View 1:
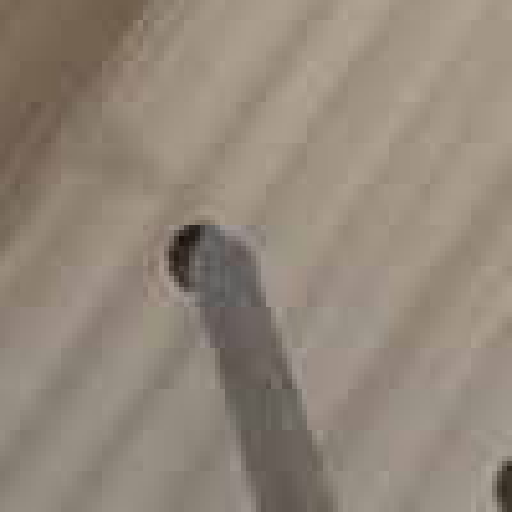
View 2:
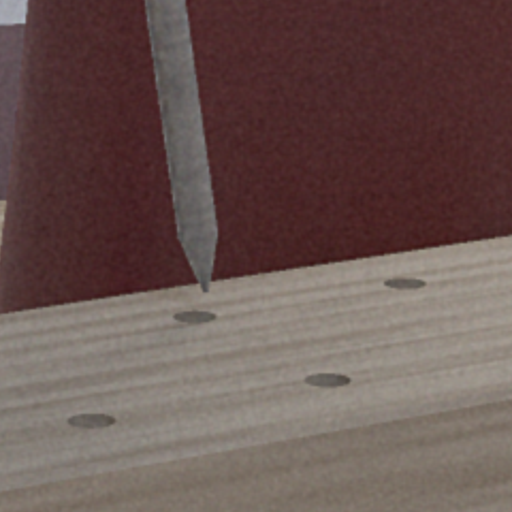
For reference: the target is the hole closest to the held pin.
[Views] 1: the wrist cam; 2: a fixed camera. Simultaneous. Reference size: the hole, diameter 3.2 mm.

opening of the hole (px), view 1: [202, 258]
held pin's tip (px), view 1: [209, 226]
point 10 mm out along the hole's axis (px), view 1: [257, 340]
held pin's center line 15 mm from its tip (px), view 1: [257, 381]
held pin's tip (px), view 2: [206, 291]
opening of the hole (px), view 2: [194, 316]
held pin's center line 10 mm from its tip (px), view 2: [187, 161]
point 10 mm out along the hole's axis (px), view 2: [194, 183]
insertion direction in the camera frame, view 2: [0.01, 0.98, 0.19]
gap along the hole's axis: 1 mm
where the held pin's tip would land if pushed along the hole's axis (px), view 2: [206, 310]
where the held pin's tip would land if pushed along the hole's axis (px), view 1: [202, 215]
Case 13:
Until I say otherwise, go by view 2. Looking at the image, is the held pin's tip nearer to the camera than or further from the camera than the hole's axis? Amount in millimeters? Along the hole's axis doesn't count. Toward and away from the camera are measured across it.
2 mm further
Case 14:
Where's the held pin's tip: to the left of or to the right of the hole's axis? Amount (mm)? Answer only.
1 mm right
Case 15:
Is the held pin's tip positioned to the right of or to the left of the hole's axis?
right
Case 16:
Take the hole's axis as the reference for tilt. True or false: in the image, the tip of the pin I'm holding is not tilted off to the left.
True
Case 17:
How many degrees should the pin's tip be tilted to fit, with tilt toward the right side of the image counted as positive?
-8°
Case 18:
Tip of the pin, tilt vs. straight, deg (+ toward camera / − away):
-2°
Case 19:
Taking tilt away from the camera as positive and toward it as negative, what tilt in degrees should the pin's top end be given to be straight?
+2°
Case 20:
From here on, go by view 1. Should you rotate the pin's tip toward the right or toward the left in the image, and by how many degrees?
Toward the left, 6°
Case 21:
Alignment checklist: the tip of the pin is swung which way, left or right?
right
